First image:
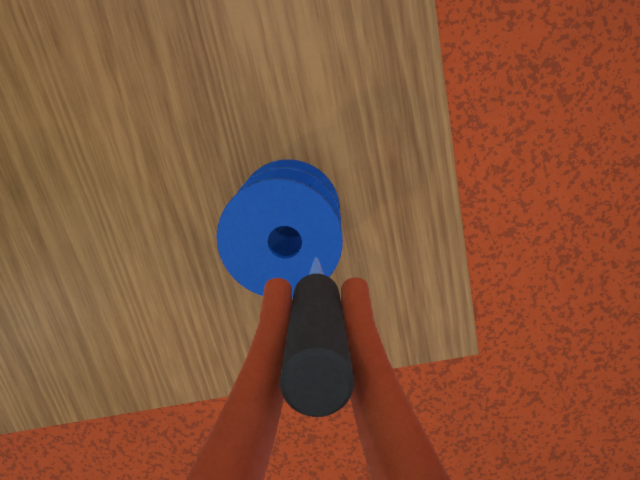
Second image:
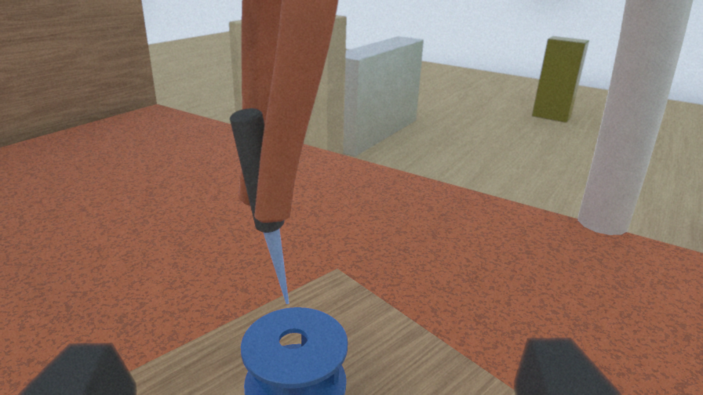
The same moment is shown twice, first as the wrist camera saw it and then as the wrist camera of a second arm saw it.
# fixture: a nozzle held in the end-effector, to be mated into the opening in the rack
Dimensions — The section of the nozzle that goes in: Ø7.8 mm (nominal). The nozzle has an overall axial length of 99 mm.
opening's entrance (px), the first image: (284, 242)
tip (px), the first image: (316, 259)
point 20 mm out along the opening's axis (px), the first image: (280, 260)
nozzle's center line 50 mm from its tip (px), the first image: (316, 299)
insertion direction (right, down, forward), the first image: [0.03, -0.31, 0.95]
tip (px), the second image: (287, 303)
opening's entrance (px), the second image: (293, 338)
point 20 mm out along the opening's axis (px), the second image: (292, 305)
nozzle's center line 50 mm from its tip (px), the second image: (268, 218)
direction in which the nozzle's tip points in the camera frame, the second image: [0.10, 0.86, 0.50]
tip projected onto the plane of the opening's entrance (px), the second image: (287, 320)
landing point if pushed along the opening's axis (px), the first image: (317, 249)
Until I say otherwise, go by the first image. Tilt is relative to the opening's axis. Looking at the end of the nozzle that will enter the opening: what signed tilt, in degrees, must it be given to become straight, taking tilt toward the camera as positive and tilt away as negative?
8.4°
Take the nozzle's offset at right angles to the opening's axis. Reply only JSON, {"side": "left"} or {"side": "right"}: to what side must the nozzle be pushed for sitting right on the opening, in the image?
{"side": "left"}
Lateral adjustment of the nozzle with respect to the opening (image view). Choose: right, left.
Left
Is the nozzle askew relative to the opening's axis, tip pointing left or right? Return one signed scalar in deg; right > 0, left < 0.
-0.1
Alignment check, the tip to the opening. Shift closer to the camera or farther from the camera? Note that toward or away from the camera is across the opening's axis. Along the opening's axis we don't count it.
closer
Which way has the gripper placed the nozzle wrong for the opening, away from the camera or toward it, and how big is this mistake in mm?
Away from the camera, 0.7 mm.
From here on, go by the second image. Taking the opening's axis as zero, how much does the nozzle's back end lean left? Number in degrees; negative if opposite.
8.1
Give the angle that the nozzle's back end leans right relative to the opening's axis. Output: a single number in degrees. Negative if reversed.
-8.1
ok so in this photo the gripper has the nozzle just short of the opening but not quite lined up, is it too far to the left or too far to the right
too far to the left
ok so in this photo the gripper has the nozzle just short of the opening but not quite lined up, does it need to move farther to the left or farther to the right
farther to the right
